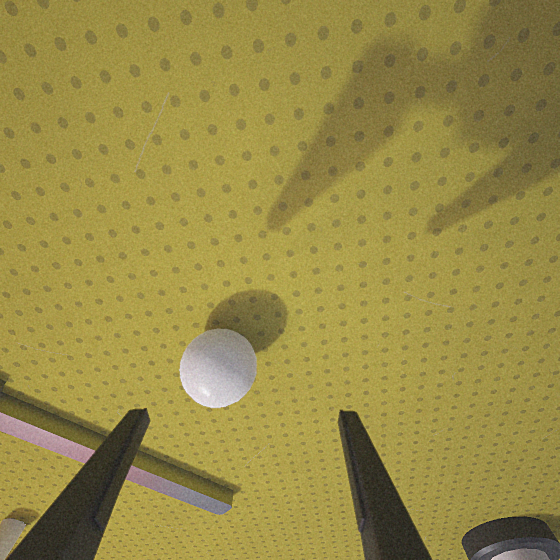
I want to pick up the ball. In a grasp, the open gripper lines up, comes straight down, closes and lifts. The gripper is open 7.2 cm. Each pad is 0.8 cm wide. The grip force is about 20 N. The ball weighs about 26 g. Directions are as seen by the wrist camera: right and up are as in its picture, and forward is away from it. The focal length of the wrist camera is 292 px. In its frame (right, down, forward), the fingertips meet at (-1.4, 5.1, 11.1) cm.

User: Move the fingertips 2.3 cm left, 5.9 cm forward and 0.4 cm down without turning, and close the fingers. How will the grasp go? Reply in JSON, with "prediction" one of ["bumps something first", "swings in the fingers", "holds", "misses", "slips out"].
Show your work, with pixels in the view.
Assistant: Open fingertips: (155, 375) and (279, 376)
Their height above the table: 2.5 cm
Way in: clear.
The fingers overlap it by 1.8 cm from their tips.
Width at the pads: 4.2 cm
Once gripped, the pads press on it about 10° from head-on.
Weight: about 26 g
Center of mass: (219, 366), 0.3 cm horizontally from the middle of where it's gripped
The pads can hold that.
Answer: {"prediction": "holds"}

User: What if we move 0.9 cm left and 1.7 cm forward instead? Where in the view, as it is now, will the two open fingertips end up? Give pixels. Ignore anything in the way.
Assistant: (145, 396) and (310, 397)
